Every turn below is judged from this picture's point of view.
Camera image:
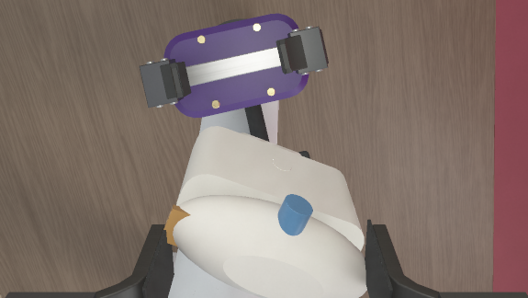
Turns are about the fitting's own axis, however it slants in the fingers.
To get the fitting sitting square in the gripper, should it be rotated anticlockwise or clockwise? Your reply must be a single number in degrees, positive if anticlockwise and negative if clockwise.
+23
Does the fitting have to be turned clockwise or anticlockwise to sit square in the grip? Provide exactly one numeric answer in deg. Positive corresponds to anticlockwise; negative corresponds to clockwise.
+23
